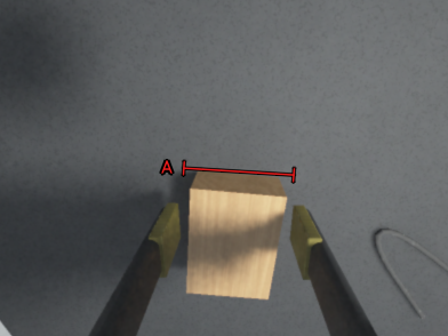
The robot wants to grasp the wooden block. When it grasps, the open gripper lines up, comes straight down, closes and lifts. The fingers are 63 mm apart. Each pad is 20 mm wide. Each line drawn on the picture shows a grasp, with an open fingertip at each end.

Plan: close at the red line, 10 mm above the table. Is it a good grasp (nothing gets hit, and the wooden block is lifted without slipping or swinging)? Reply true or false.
true
